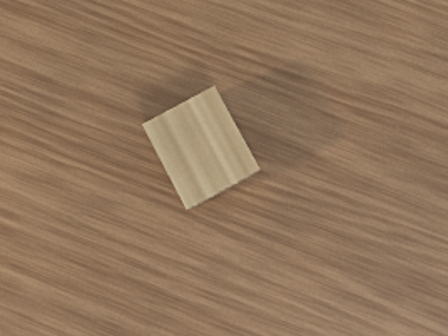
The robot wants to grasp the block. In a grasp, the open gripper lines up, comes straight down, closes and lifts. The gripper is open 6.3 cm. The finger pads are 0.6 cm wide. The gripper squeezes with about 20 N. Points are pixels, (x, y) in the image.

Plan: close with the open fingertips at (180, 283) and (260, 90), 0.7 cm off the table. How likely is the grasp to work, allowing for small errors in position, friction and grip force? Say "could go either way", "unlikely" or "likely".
unlikely
